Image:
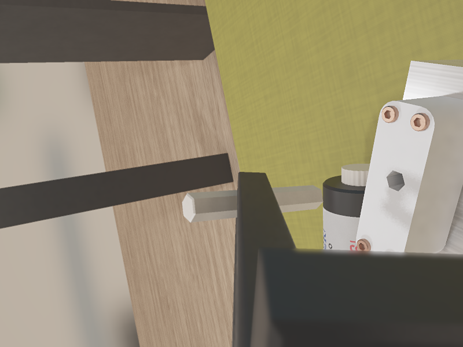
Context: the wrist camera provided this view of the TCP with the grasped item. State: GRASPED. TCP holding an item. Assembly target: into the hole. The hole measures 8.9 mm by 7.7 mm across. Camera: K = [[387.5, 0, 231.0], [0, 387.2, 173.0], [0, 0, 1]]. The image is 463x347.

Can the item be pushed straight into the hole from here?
Not yet. Swing the item's tail end 7° toward the bottom of the picture and 4° to the far side, pivoting on its tip. Shift the item 1.7 mm toward the bottom of the picture. Then push it straight in.
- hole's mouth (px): [395, 180]
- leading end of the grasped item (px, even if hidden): [315, 196]
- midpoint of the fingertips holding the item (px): [250, 196]
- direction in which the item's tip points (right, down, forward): [0.84, -0.03, 0.54]
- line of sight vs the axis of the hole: 38°
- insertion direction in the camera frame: [0.85, -0.16, 0.50]
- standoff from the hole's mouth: 43.4 mm
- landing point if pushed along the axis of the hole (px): [394, 176]
